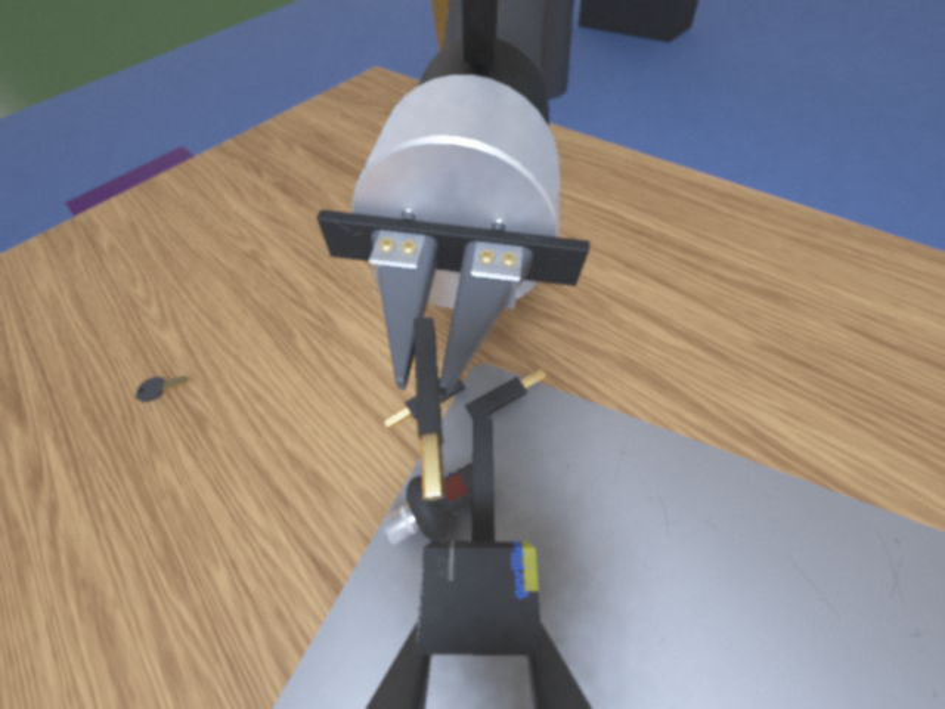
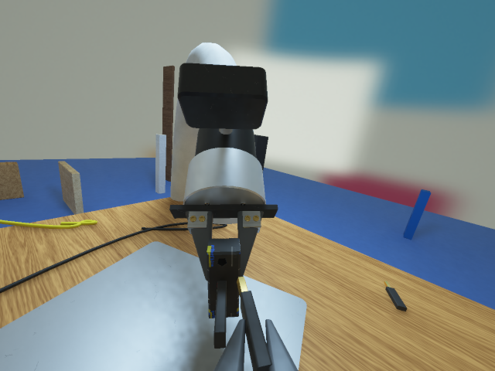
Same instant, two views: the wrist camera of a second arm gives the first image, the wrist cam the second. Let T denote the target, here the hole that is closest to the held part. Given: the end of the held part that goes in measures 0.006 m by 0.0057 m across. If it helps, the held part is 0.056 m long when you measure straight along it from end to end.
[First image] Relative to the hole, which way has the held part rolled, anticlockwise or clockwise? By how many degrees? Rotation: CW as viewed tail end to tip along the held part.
Can't tell exactly from this view: somewhere between 7 deg clockwise and 23 deg anticlockwise. A closer look or another angle would help.
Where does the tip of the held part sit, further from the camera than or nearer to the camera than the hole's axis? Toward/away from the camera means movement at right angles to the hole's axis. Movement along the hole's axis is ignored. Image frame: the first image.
Further
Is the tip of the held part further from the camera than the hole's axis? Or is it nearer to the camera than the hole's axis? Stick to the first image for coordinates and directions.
Further
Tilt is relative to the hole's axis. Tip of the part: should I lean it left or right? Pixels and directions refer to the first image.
Left.
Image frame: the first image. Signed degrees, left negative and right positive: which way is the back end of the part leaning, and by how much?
-7°
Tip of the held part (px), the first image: (434, 497)
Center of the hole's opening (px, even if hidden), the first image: (484, 544)
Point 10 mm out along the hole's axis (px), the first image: (483, 500)
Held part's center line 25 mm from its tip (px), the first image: (429, 411)
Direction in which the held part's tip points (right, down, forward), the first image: [0.11, 0.84, -0.54]
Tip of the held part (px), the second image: (240, 279)
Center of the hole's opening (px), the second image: (222, 262)
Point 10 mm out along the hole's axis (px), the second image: (221, 271)
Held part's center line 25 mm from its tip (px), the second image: (248, 311)
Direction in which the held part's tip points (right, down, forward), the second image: [-0.21, -0.29, 0.93]
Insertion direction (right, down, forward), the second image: [-0.09, -0.29, 0.95]
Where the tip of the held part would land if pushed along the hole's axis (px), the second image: (240, 268)
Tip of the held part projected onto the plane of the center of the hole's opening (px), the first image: (430, 547)
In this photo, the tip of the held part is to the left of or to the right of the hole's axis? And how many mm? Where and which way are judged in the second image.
13 mm right
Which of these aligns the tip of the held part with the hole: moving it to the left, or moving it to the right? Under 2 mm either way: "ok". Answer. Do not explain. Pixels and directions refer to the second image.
Left
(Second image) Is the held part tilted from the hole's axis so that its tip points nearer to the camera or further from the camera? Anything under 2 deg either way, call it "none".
none
